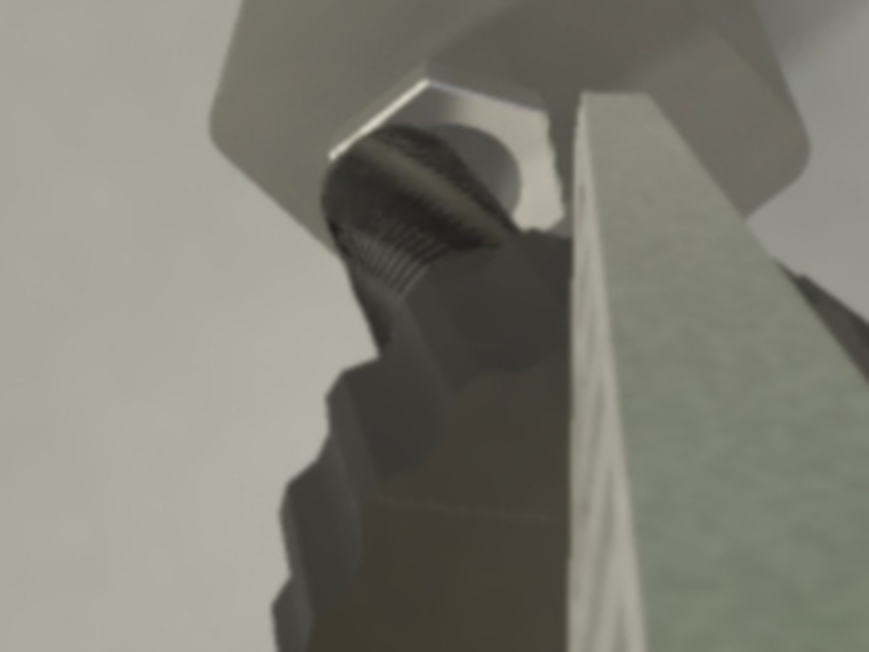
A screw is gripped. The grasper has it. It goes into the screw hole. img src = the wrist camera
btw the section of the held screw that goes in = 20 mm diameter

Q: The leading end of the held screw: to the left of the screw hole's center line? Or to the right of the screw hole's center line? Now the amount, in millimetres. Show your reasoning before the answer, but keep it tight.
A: Tip at [393, 193], screw hole at [449, 187]
Gap along the axis ≈ 9.4 mm
Pushed straight in, it lands at [395, 156]
Its miss has a component of 55.0 px to the left
Scale that way ≈ 7.06 px/mm
Offset = 55.0 / 7.06 = 7.8 mm
=> left, 7.8 mm
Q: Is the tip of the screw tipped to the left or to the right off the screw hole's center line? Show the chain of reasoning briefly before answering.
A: Tip at [393, 193]
50 mm back along its center line: [463, 307]
If it were straight, that would be at [376, 456]
The difference has a component of 82.1 px to the right
At about 9.48 px/mm, that's 82.1 / 9.48 = 8.7 mm
Its tail end leans asin(8.7 / 50) = 10° that way, so its tip points to the left
=> left
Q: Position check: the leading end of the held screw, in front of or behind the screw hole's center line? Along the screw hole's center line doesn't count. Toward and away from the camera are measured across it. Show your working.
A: Tip at [393, 193], screw hole at [449, 187]
Gap along the axis ≈ 9.4 mm
Pushed straight in, it lands at [395, 156]
Its miss has a component of 31.3 px toward the viewer
Scale that way ≈ 6.06 px/mm
Offset = 31.3 / 6.06 = 5.2 mm
=> in front
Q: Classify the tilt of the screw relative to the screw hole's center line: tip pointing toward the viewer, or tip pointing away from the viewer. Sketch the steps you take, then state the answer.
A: Tip at [393, 193]
50 mm back along its center line: [463, 307]
If it were straight, that would be at [376, 456]
The difference has a component of 125.3 px toward the viewer
At about 7.74 px/mm, that's 125.3 / 7.74 = 16.2 mm
Its tail end leans asin(16.2 / 50) = 19° that way, so its tip points away from the viewer
=> away
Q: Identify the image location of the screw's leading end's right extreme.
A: [458, 190]
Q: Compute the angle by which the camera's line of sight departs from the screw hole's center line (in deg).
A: 33°
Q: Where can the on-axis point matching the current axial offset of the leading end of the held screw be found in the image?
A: [449, 225]
